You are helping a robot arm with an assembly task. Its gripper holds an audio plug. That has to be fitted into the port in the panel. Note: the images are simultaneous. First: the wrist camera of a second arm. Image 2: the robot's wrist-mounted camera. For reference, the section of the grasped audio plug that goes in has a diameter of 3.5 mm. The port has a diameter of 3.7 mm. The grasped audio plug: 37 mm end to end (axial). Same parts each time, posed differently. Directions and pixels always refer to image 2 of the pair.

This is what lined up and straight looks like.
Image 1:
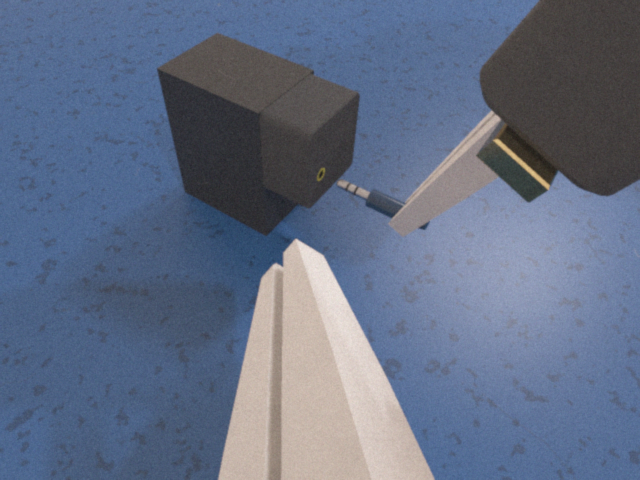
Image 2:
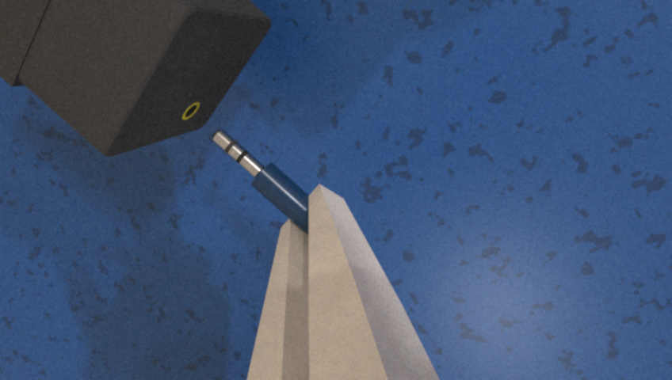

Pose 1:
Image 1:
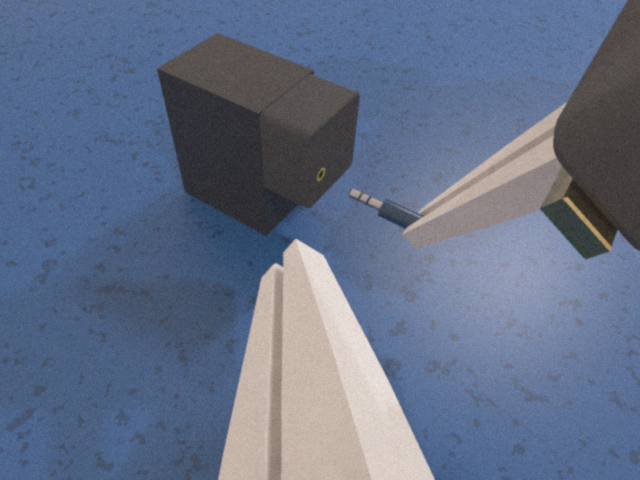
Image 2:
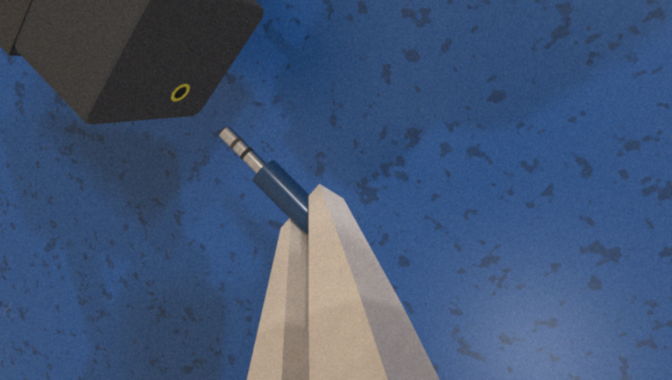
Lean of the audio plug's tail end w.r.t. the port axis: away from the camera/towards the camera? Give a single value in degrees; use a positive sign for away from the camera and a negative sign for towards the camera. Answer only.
0
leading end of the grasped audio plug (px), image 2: (223,130)

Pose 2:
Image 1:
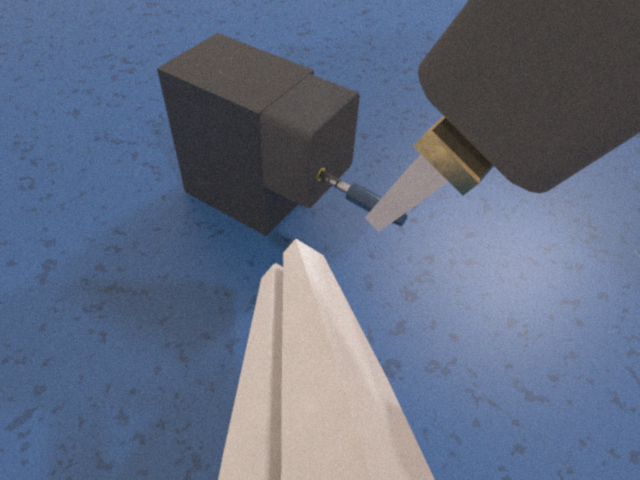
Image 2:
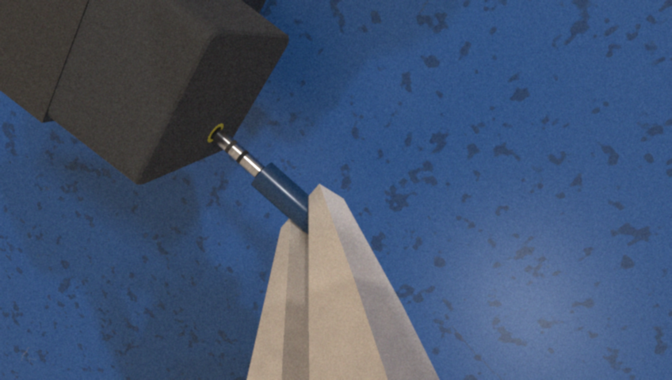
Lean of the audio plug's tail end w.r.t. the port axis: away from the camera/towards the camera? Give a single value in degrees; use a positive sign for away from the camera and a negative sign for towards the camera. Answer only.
2
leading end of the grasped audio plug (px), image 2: (216,133)

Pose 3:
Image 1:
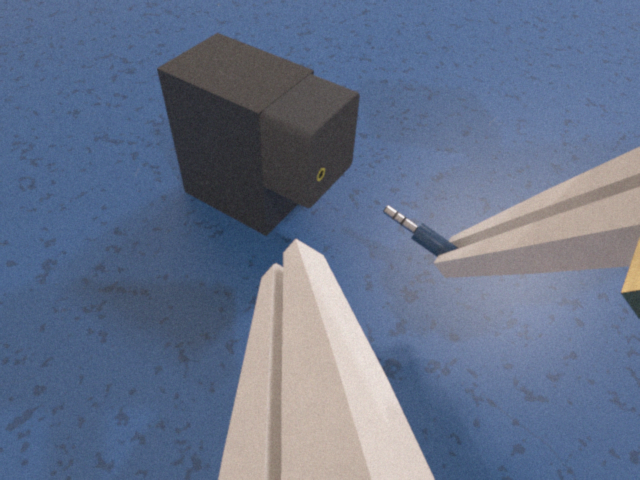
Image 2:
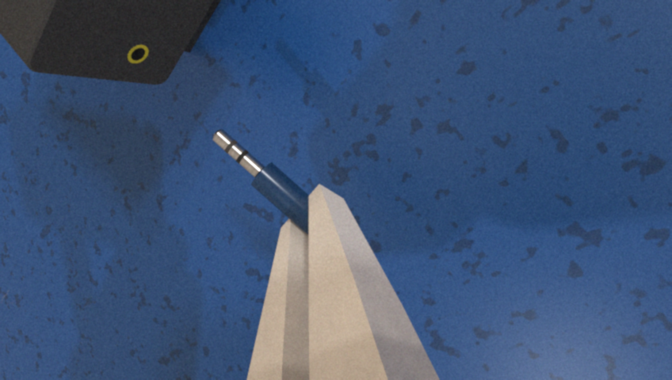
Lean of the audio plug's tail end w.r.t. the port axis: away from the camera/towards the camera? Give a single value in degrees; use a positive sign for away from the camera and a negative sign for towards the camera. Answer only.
12
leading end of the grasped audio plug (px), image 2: (216,133)

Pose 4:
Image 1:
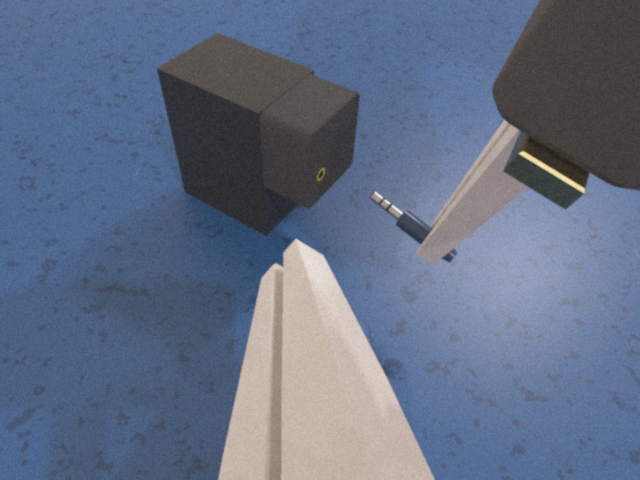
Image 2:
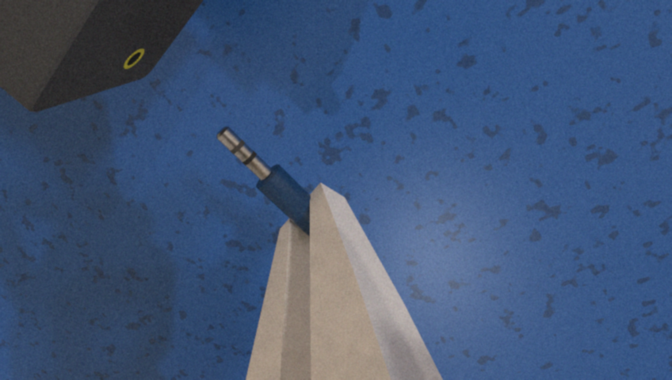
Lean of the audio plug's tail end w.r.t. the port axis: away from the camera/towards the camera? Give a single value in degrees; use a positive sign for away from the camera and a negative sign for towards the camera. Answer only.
13
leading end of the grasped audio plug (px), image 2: (220,130)

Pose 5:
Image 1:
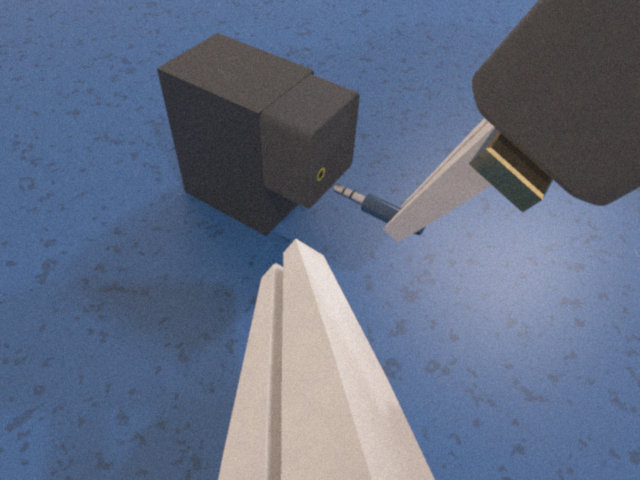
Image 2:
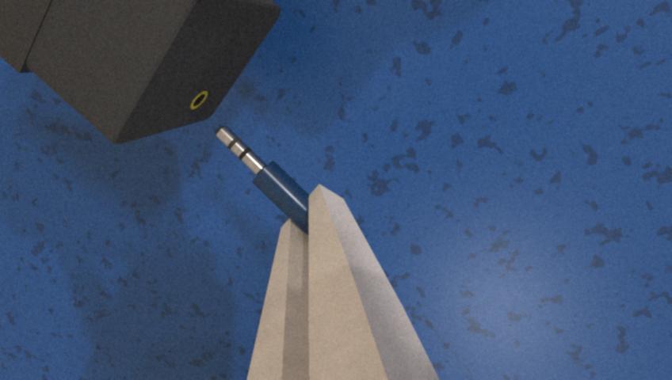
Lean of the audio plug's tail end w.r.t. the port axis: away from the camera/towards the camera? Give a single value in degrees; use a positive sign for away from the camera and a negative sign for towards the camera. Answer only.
0
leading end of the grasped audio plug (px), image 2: (220,129)
